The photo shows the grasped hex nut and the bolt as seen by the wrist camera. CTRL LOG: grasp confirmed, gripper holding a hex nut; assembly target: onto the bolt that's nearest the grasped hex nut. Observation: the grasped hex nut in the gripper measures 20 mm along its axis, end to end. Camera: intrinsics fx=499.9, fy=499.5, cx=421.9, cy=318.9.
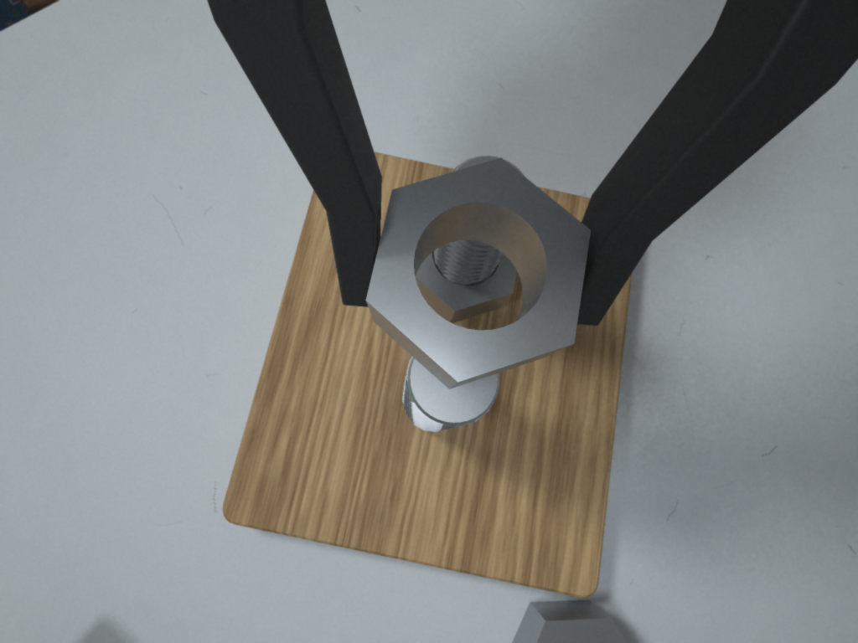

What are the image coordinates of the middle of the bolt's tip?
(454, 377)
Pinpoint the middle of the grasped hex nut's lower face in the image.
(468, 292)
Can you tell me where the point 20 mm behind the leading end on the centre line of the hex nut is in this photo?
(480, 265)
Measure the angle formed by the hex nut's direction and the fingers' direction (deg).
31.3°
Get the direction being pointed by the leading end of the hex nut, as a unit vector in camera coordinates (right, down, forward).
[-0.02, 0.20, 0.98]
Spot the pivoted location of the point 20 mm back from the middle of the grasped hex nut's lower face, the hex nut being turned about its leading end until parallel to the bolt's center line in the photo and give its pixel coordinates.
(483, 261)
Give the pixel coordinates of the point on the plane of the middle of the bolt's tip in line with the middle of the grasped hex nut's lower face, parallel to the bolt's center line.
(459, 310)
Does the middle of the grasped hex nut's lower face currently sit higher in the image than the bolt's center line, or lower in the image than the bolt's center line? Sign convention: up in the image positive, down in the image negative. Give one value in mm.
17.4
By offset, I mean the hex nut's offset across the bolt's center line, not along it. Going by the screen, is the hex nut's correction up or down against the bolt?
The correction is down on the screen.
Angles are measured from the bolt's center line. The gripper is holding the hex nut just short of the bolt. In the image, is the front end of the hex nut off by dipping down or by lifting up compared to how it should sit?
up
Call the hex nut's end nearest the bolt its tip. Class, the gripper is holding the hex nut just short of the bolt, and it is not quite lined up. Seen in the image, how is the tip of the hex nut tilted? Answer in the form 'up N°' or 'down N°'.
up 2.2°
